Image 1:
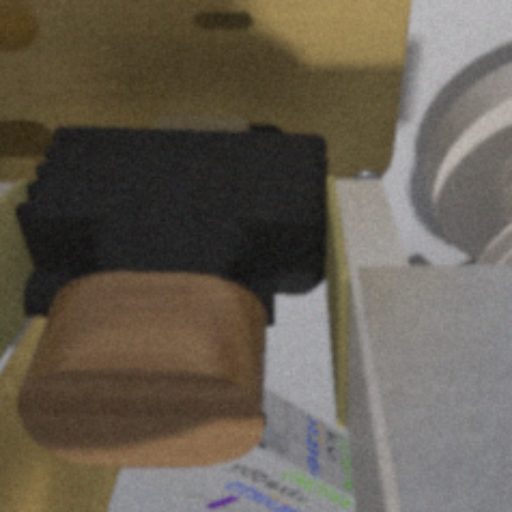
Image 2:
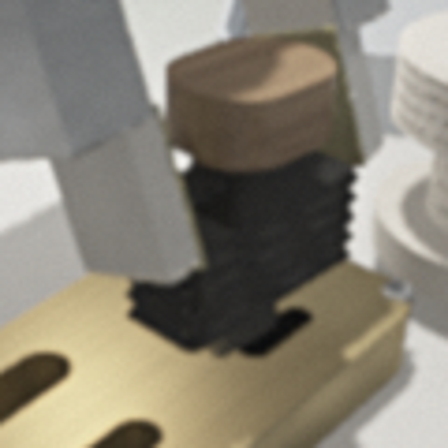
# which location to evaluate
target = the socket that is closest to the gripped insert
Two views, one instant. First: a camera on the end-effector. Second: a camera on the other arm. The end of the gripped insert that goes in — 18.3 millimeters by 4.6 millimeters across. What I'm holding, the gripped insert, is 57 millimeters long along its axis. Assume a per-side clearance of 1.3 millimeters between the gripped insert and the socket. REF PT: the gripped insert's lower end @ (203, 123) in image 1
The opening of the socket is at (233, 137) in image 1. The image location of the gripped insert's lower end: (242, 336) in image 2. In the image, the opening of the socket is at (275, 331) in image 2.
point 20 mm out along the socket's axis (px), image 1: (224, 211)
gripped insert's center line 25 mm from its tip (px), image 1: (184, 219)
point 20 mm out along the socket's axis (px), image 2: (280, 247)
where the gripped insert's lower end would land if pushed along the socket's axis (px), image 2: (242, 337)
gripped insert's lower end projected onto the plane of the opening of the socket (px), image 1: (203, 123)
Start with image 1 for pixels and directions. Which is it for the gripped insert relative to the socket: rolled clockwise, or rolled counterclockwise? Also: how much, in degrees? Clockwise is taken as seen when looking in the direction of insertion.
3.1° clockwise
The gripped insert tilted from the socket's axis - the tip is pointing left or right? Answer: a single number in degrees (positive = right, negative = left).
0.0
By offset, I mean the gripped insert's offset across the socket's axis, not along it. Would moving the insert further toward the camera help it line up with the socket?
No
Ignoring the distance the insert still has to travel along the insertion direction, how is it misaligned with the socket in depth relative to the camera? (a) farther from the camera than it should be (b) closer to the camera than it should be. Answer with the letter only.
b
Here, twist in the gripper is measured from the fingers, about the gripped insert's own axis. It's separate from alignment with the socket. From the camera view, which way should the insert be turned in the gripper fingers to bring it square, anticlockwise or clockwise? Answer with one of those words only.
anticlockwise
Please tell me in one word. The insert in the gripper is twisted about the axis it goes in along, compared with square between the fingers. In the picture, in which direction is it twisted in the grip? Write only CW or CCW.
CW
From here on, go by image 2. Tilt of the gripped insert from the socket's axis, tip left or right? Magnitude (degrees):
0.0°
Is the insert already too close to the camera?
Yes
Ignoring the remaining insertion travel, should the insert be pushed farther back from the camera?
Yes.
